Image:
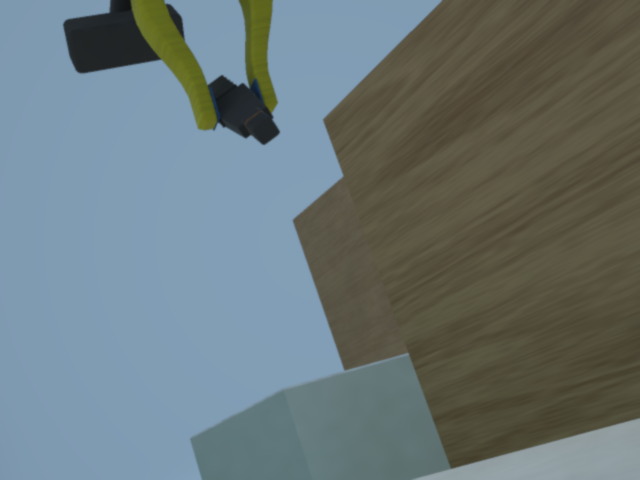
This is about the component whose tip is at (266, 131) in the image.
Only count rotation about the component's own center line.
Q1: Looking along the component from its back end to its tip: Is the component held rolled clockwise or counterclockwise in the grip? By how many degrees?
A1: Clockwise, 25.6°

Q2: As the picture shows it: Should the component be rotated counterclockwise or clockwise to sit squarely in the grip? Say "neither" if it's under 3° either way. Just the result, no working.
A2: Clockwise

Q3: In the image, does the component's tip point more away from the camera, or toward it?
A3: Toward

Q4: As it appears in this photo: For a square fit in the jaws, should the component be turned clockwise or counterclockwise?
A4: Clockwise
